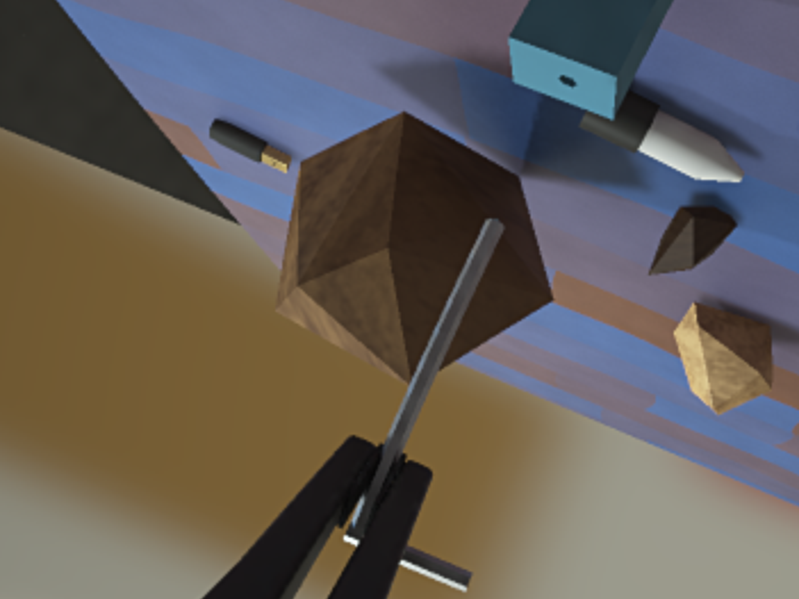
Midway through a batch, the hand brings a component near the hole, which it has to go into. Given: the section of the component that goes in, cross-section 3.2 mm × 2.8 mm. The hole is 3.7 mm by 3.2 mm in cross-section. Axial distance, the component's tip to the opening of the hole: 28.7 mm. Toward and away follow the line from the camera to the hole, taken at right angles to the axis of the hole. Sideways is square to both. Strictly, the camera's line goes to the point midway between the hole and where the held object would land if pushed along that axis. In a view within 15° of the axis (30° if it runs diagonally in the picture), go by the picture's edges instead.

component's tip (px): [496, 222]
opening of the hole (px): [567, 81]
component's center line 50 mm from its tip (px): [368, 506]
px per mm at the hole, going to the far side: 2.5
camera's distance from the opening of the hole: 17.8 cm
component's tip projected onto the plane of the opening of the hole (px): [568, 79]

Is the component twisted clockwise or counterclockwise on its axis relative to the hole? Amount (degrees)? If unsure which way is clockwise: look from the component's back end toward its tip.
Unclear from this view: probably between 24 deg clockwise and 30 deg counterclockwise. A closer look or another angle would help.

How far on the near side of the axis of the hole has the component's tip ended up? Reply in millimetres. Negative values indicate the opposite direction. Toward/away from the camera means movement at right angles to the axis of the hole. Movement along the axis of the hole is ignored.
0.7
